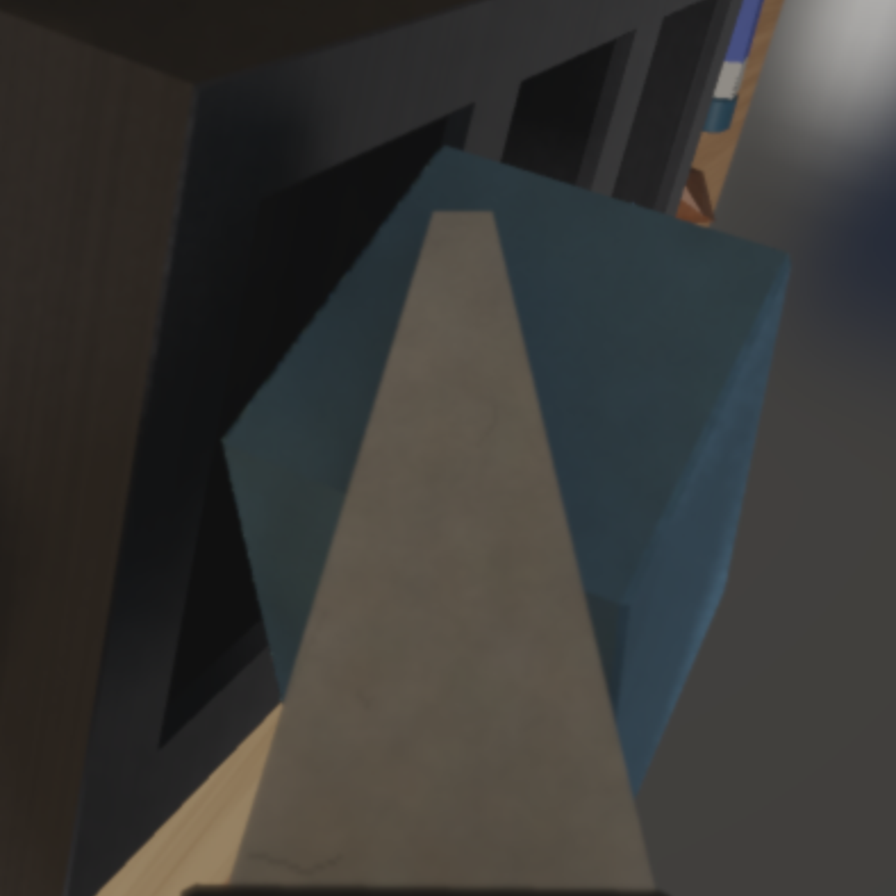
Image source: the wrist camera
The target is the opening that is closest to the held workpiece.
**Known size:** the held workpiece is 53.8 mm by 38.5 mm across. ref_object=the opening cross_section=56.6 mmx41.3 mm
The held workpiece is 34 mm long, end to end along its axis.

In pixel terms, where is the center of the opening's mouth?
[323, 411]

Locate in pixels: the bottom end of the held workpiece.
[360, 465]

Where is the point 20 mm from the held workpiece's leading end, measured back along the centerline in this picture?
[544, 538]

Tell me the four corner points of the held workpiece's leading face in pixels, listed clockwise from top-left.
[436, 152], [450, 482], [291, 745], [221, 439]

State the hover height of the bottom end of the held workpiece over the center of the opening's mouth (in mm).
8.0

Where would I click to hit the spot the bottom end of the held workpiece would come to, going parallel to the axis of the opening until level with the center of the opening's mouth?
[291, 434]

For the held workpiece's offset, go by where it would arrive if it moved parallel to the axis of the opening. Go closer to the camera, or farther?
Farther.

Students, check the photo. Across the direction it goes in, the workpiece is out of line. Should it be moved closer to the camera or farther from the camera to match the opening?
Farther

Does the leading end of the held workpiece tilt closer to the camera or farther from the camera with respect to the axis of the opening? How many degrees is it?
2° farther

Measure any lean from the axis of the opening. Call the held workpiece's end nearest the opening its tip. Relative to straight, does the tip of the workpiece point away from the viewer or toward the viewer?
away

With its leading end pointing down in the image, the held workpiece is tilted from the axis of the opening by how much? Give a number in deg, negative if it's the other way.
3

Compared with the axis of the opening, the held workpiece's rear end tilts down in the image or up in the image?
up

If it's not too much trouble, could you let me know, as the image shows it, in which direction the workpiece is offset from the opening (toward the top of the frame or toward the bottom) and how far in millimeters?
Toward the bottom of the frame, 3.4 mm

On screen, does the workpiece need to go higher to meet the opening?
Yes

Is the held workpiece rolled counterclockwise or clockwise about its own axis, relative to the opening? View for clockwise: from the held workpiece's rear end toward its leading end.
counterclockwise

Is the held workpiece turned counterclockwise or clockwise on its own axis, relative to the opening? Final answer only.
counterclockwise

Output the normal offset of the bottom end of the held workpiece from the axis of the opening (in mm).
6.8
